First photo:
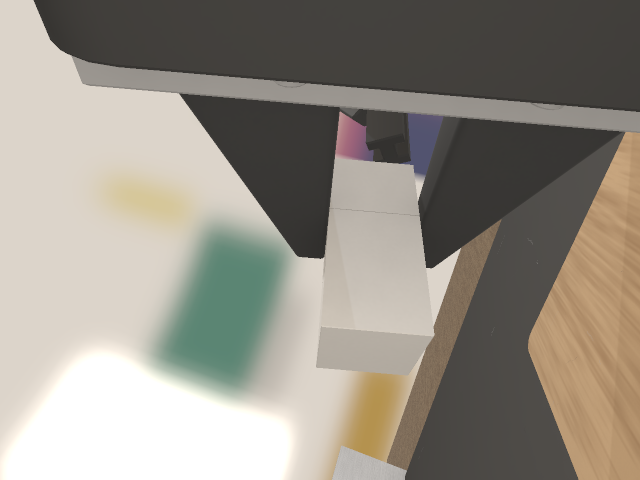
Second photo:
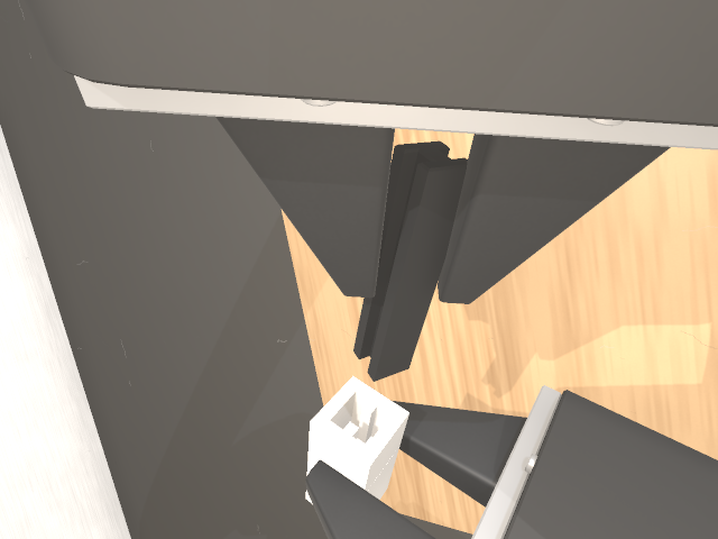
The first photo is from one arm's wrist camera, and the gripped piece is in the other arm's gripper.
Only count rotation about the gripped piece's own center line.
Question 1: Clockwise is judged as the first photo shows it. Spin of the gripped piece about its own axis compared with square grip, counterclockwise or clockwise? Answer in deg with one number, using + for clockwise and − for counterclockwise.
31

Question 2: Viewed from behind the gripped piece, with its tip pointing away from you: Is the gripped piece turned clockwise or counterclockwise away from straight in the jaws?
counterclockwise

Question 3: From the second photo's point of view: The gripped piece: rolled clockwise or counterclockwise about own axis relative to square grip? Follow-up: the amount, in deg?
31 deg counterclockwise
